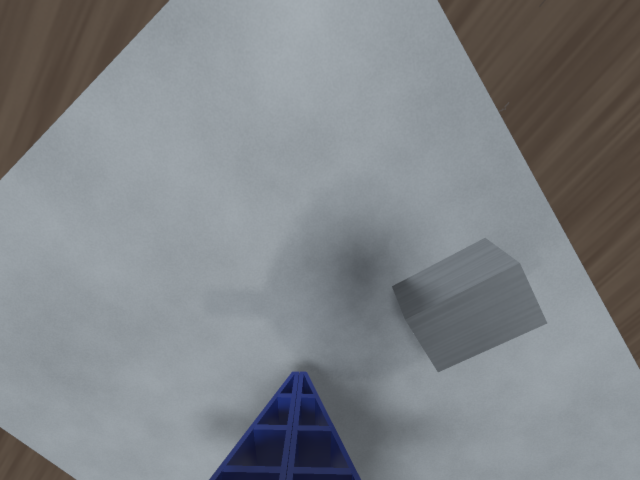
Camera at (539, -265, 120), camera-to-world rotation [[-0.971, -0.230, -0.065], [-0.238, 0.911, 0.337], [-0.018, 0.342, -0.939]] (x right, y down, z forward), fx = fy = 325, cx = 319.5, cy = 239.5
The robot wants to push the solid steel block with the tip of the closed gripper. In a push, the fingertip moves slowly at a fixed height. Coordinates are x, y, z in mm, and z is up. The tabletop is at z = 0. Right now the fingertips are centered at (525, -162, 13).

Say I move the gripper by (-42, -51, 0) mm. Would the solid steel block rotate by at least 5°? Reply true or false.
true
